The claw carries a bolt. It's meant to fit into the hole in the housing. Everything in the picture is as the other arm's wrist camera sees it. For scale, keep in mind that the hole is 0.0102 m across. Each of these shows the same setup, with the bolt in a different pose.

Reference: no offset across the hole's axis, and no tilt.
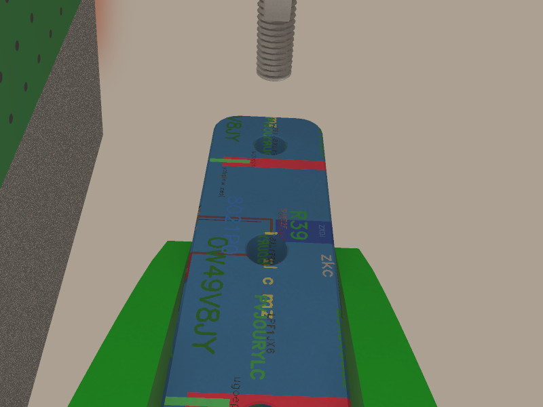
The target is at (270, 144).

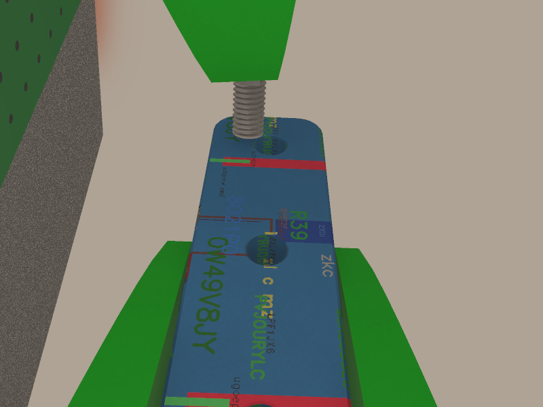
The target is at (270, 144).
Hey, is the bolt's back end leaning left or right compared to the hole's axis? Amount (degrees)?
Right, 1 degree
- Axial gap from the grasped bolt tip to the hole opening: 1.7 mm

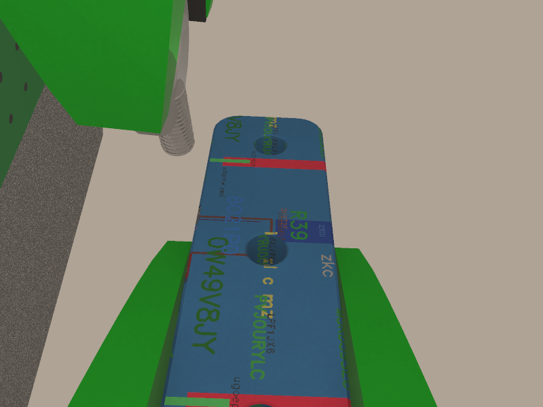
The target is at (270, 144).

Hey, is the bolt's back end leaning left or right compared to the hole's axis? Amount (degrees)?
Left, 2 degrees
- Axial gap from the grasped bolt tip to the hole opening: 3.2 mm

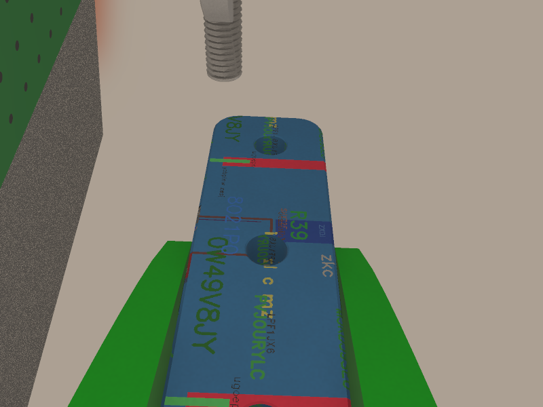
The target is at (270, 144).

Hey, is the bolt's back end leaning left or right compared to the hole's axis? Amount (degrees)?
0 degrees
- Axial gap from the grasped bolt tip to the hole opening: 23.4 mm

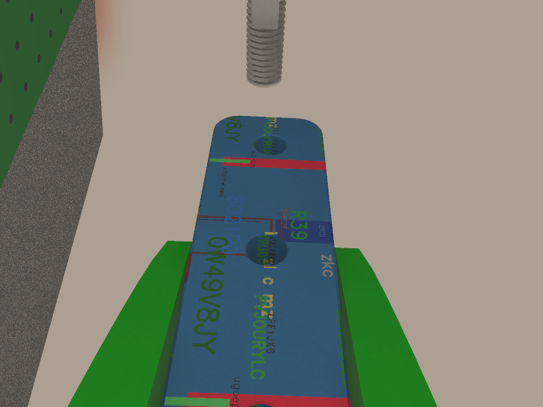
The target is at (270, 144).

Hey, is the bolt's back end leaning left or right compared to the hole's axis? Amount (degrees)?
0 degrees
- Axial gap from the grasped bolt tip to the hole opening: 22.7 mm

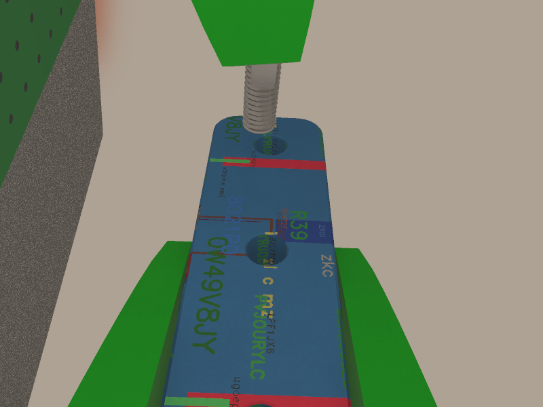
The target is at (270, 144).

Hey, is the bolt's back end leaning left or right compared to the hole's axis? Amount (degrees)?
Right, 3 degrees
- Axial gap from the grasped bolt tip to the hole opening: 7.0 mm
